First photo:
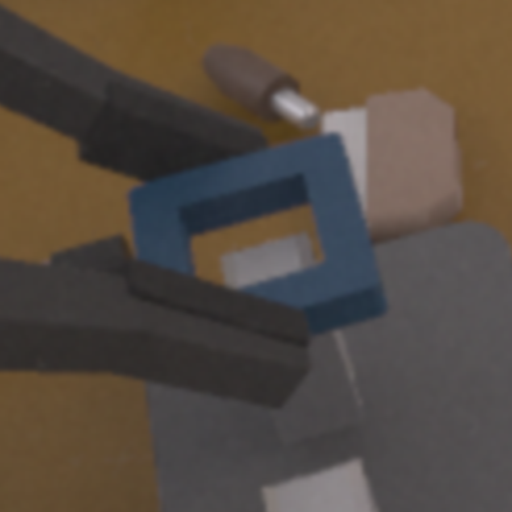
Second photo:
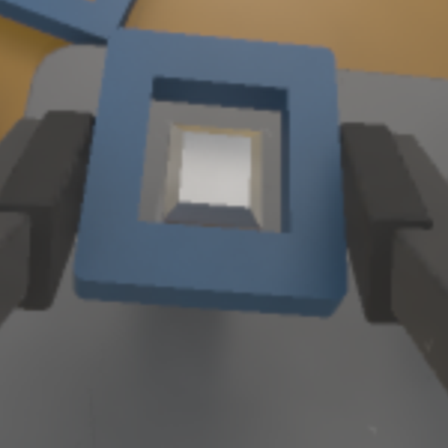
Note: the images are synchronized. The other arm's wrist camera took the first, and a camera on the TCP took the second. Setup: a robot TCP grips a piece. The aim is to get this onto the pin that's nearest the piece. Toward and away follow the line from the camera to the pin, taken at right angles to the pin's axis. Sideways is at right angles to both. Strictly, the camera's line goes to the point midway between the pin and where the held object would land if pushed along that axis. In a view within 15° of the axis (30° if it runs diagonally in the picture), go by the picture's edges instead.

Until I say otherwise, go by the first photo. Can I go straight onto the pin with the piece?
Yes. It's lined up and straight, so slide it straight on.
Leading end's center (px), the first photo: (261, 265)
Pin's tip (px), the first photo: (267, 267)
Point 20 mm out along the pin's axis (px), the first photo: (236, 183)
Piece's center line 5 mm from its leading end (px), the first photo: (253, 245)
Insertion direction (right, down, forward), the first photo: [0.08, 0.70, 0.71]
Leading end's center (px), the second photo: (212, 173)
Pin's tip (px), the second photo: (216, 168)
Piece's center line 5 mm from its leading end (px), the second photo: (216, 158)
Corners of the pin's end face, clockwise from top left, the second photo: (184, 131), (250, 137), (249, 207), (178, 201)
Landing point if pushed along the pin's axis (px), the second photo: (212, 173)
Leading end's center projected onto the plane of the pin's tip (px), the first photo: (261, 266)
